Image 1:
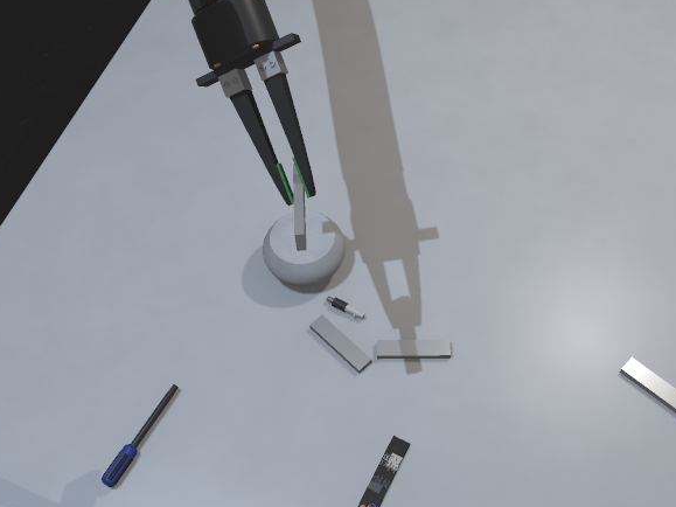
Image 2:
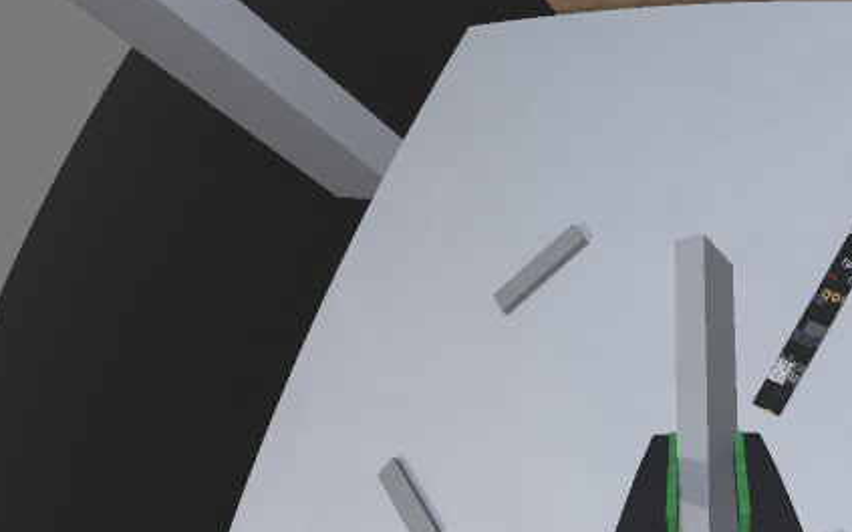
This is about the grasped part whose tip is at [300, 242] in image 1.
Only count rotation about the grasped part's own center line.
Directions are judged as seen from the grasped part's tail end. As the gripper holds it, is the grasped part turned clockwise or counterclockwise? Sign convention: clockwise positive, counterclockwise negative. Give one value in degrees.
-23
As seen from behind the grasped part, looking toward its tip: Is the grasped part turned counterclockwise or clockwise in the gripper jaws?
Counterclockwise
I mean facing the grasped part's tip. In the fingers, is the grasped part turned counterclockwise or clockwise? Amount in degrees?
Clockwise, 23 degrees
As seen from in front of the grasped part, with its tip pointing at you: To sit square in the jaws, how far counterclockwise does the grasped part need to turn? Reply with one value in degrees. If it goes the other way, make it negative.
+23
